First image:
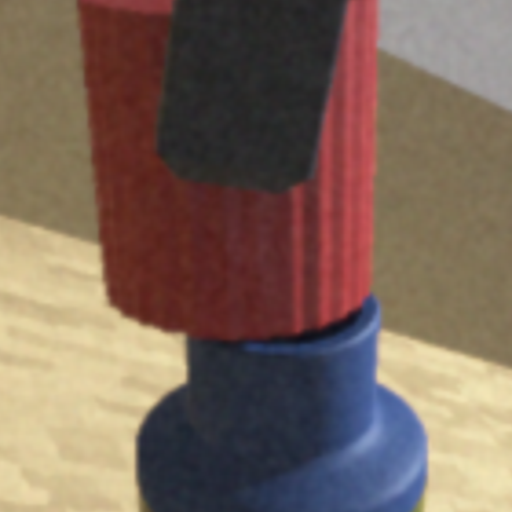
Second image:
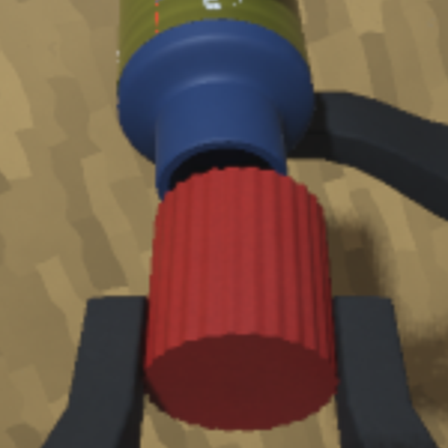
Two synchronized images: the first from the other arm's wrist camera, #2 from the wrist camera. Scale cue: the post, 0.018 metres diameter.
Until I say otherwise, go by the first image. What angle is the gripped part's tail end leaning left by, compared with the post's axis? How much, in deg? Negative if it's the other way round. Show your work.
Leading end at (238, 283)
10 mm back along its center line: (234, 171)
If it were straight, that would be at (235, 174)
The difference has a component of 1.3 px left
At about 12.1 px/mm, that's 1.3 / 12.1 = 0.1 mm
Its tail end leans asin(0.1 / 10) = 1° that way, so its leading end points right
So: 1
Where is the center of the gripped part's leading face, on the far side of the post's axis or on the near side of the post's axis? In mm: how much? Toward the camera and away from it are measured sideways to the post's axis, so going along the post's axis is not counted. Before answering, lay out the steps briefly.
The first image: leading end at (238, 283), post at (281, 305)
The second image: leading end at (240, 224), post at (222, 186)
Let g be the gap along the axis, d the offset away from the first image's camera, and s the offset to the right in the first image
s ≈ -3.9 mm
In the first image it looks 1.9 mm out along the axis: 0.89 g + 0.46 d + 0.01 s = 1.9
In the second image it looks 2.0 mm across the axis (right is positive): -0.99 d + 0.12 s = 2.0
Solving: g = 3.5 mm, d = -2.5 mm
So: 2.5 mm to the near side
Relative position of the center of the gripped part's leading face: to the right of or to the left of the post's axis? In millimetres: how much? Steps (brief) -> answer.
Leading end at (238, 283), post at (281, 305)
Gap along the axis ≈ 3.5 mm
Pushed straight on, it lands at (238, 318)
Its miss has a component of 43.0 px left
Scale that way ≈ 11.15 px/mm
Offset = 43.0 / 11.15 = 3.9 mm
So: 3.9 mm left
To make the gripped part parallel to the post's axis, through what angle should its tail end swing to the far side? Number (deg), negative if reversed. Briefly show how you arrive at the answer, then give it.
If it were straight, the gripped part would be seen about 63° from end-on
It's seen about 68° from end-on
Its tail end leans 68 - 63 = 5° to the far side, so its leading end points to the near side
So: -5
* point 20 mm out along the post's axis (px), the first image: (281, 86)
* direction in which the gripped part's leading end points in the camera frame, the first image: [0.01, 0.88, 0.47]
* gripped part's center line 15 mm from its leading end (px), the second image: (240, 318)
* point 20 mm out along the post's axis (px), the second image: (232, 310)
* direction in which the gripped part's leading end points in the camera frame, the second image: [-0.01, -0.74, 0.67]
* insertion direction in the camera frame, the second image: [-0.09, -0.74, 0.67]
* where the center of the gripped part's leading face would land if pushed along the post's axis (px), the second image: (238, 204)
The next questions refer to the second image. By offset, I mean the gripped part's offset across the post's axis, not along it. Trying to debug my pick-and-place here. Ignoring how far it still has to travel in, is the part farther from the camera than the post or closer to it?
Farther
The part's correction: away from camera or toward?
Toward the camera.
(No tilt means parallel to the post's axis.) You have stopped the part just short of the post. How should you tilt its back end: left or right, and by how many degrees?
Right, 4°
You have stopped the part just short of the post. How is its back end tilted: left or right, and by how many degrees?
Left, 4°
